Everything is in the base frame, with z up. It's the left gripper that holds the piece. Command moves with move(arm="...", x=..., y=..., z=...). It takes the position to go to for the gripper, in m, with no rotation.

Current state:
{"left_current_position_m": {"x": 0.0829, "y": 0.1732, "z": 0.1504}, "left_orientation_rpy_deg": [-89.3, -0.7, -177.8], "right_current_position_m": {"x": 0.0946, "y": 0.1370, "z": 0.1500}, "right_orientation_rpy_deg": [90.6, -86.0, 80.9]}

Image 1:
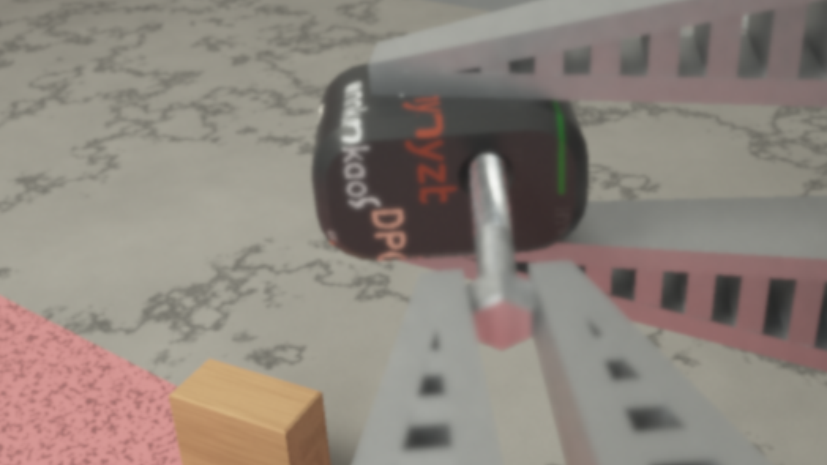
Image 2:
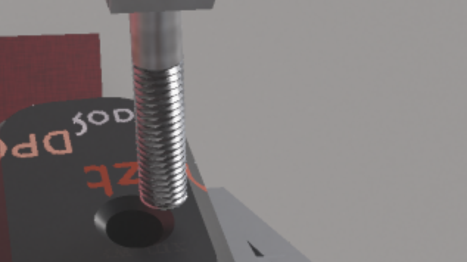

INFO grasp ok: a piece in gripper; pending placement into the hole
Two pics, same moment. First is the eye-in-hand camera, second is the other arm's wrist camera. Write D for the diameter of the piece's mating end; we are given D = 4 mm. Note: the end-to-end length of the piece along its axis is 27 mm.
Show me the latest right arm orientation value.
[90.6, -86.0, 80.9]
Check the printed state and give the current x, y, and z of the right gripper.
{"x": 0.0946, "y": 0.1370, "z": 0.1500}
